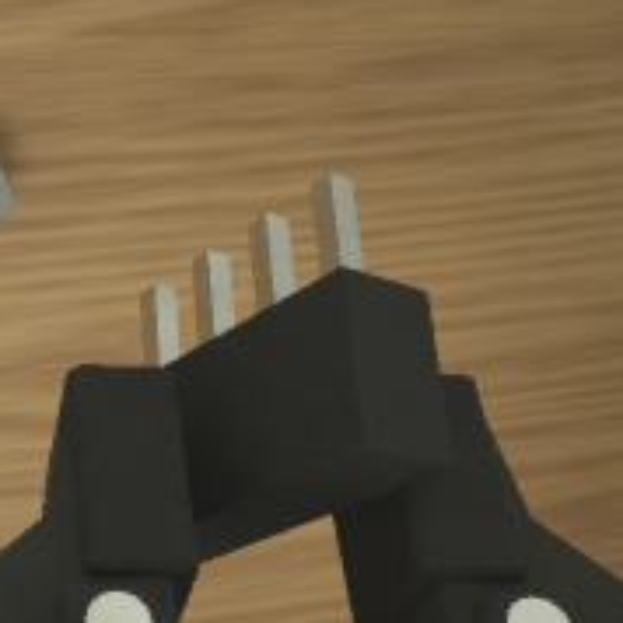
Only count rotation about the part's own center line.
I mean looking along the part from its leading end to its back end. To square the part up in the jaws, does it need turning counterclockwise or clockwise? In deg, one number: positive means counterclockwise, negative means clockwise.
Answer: -26
